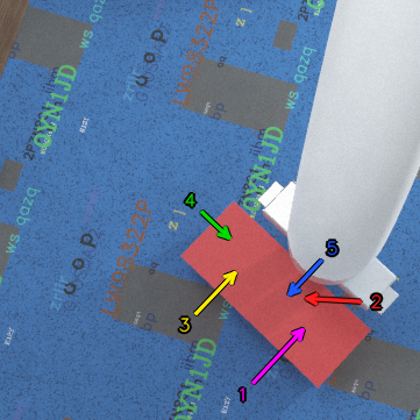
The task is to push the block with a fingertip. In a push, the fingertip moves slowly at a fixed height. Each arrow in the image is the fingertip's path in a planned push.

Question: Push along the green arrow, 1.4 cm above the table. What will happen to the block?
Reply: It slides along with almost no turn.
